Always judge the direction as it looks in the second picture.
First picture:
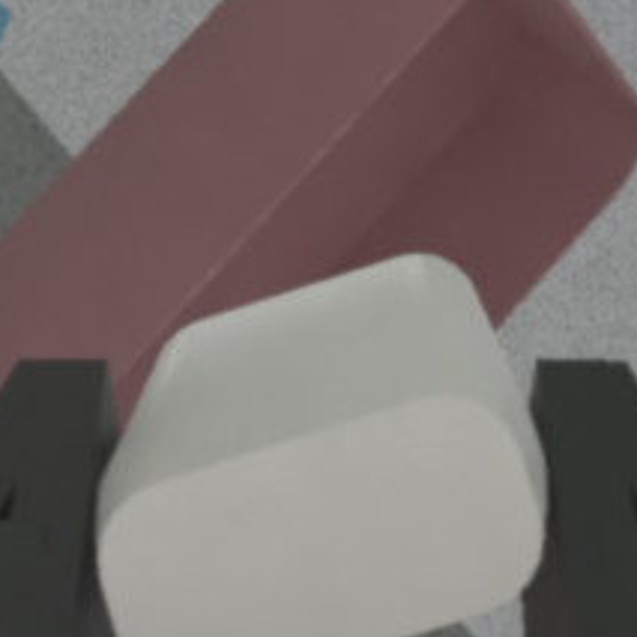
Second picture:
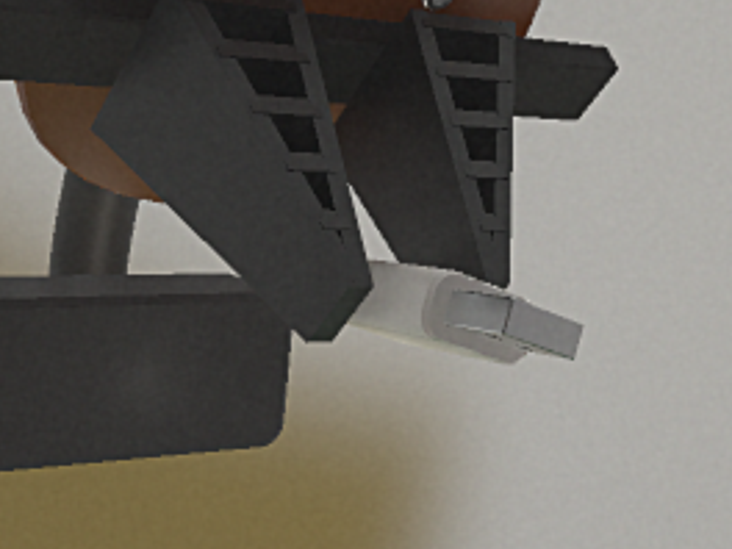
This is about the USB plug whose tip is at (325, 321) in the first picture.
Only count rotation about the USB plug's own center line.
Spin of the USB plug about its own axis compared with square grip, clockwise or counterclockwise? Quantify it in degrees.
clockwise, 18 degrees

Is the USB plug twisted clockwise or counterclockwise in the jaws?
clockwise
